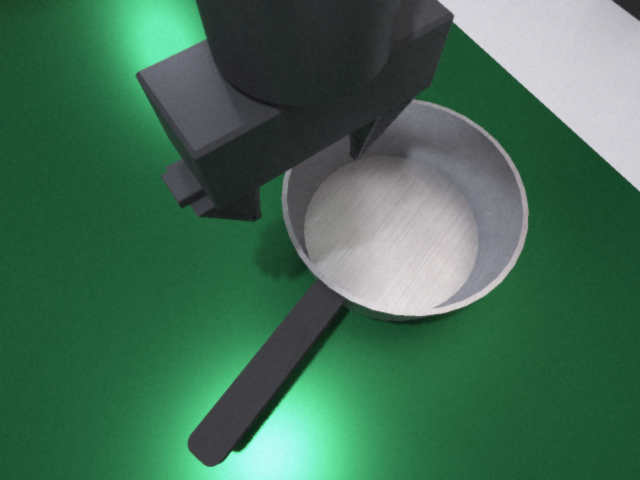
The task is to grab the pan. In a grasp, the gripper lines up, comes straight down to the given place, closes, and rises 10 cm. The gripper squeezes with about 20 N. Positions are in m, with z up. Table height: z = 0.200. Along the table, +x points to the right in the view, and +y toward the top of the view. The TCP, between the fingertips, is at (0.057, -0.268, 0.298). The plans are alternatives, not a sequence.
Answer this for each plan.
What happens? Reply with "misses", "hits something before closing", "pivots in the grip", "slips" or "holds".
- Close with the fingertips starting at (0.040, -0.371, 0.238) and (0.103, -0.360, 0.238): hits something before closing
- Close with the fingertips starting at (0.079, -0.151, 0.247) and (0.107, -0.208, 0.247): pivots in the grip
